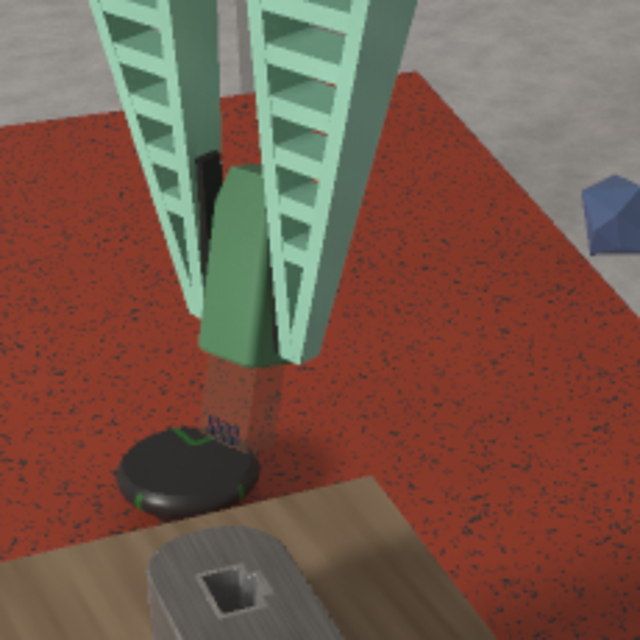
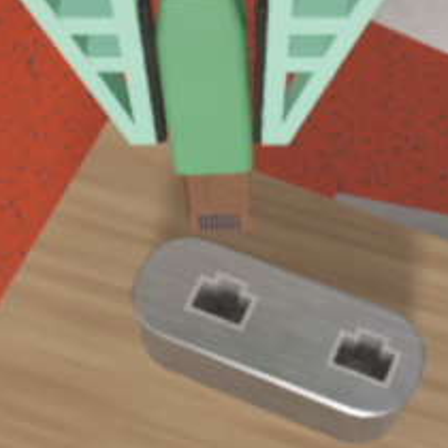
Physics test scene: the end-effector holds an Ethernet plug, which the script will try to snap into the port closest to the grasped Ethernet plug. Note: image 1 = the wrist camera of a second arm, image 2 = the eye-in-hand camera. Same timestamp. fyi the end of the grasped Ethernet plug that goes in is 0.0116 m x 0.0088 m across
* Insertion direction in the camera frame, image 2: [0.00, 0.37, 0.93]
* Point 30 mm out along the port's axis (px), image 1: (219,445)
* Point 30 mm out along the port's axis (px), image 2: (218,233)
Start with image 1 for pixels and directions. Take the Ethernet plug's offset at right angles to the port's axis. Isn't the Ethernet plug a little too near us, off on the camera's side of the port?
No
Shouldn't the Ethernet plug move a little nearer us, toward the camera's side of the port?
Yes
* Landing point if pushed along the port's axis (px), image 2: (222,289)
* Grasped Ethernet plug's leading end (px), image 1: (236,441)
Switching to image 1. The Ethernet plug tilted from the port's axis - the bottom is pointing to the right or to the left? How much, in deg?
Left, 10.7°
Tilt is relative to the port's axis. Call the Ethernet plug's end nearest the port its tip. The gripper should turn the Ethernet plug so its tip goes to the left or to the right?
So the tip goes to the right.
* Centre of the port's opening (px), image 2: (221,302)
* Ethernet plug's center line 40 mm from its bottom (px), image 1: (265,207)
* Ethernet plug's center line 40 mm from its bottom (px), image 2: (200,18)
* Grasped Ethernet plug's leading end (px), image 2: (220,219)
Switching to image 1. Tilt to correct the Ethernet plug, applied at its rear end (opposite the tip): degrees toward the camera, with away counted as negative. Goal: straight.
13.7°
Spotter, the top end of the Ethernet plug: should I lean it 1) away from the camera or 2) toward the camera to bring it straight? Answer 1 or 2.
2
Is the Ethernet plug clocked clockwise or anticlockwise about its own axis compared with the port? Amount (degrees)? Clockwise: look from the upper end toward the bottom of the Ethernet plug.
Anticlockwise, 23.4°
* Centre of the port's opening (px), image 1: (230,590)
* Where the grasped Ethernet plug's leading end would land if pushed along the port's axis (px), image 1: (245,583)
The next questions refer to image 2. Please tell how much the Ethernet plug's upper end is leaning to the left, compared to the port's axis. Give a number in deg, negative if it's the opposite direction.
2.9
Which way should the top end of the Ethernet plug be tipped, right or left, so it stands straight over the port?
It should be tipped right.
